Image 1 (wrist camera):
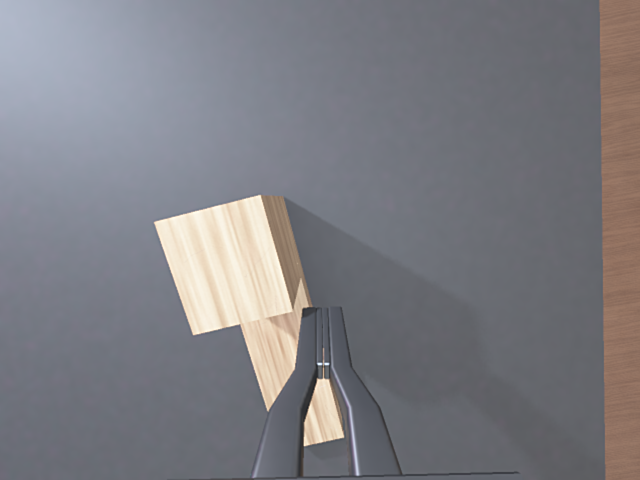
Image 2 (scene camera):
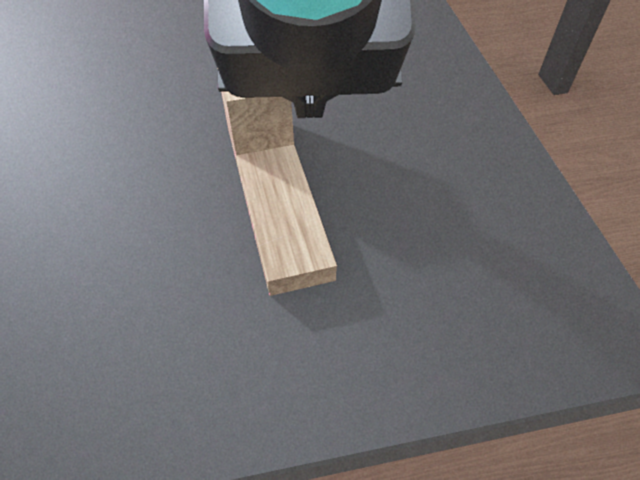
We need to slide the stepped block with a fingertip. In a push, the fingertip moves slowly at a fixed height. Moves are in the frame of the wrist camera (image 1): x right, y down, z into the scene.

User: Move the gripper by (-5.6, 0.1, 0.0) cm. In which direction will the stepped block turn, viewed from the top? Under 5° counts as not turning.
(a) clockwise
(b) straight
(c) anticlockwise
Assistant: b

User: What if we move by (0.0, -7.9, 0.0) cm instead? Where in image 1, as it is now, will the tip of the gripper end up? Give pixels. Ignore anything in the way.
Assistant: (322, 149)

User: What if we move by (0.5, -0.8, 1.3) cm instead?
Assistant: (331, 293)
